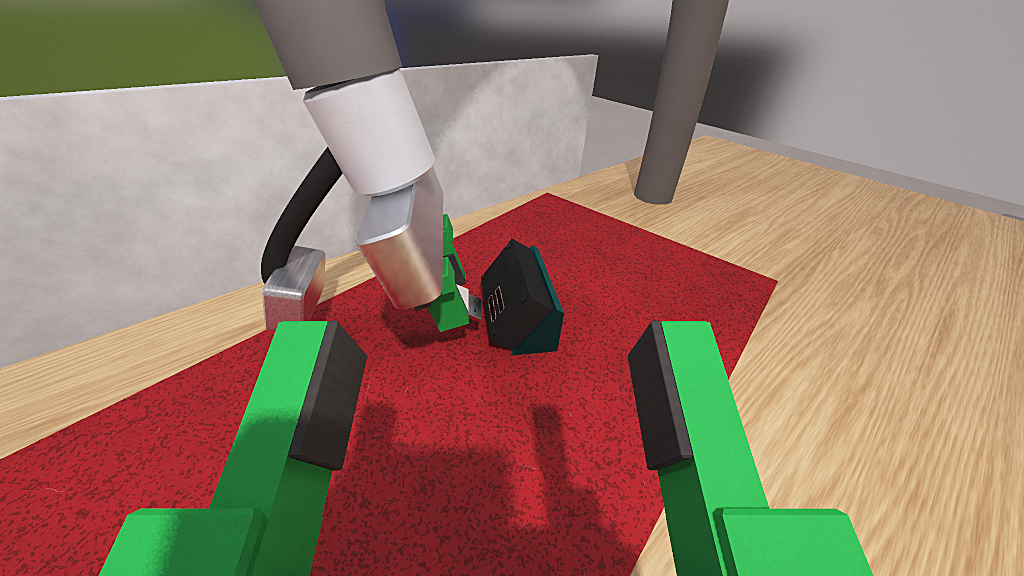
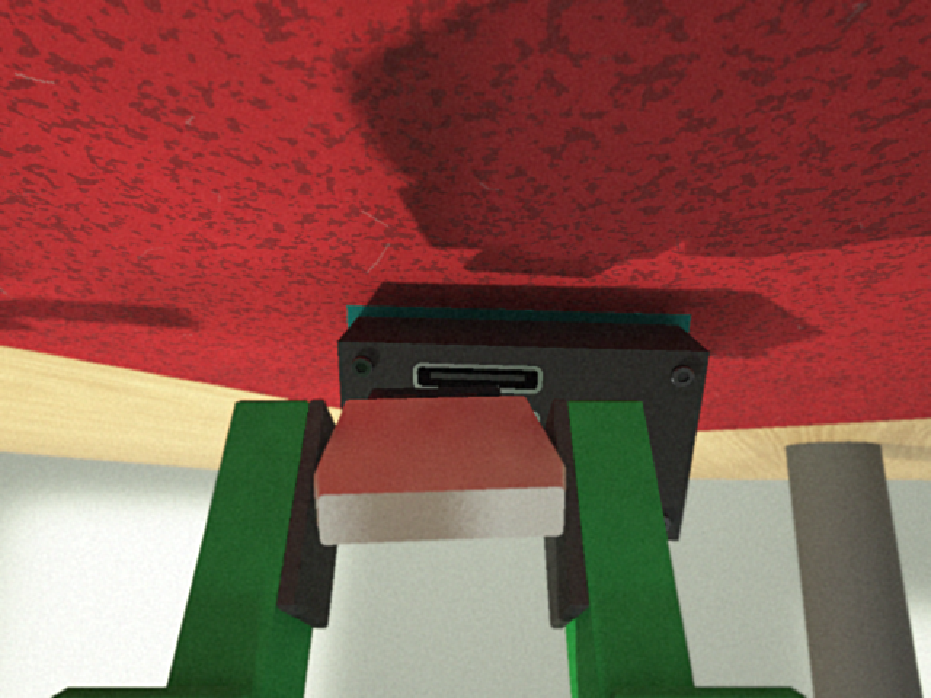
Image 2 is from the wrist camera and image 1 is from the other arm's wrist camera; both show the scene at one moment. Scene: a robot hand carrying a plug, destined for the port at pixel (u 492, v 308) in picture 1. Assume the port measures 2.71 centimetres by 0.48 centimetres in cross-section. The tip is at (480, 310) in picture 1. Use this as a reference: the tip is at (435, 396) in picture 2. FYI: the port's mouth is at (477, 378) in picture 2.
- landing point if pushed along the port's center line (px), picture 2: (440, 374)
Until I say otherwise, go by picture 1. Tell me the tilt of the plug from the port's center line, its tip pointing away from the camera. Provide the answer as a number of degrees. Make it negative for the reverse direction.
-8
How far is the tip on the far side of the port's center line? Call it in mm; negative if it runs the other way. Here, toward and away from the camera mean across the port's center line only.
-6.6
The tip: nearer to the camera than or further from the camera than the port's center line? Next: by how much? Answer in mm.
nearer, 6.6 mm
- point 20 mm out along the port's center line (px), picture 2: (475, 416)
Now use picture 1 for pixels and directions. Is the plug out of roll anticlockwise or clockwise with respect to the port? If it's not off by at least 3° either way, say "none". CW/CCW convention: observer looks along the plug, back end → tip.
none
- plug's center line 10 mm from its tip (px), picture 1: (468, 305)
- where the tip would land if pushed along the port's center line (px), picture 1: (492, 315)
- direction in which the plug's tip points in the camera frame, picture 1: [0.86, 0.38, 0.35]
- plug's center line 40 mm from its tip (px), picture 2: (441, 487)
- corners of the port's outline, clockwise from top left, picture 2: (417, 366), (538, 370), (537, 389), (417, 386)
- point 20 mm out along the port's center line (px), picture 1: (471, 298)
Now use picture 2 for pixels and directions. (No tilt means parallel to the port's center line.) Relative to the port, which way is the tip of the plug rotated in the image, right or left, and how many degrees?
Left, 5 degrees
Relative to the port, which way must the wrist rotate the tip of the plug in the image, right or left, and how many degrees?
Right, 5 degrees
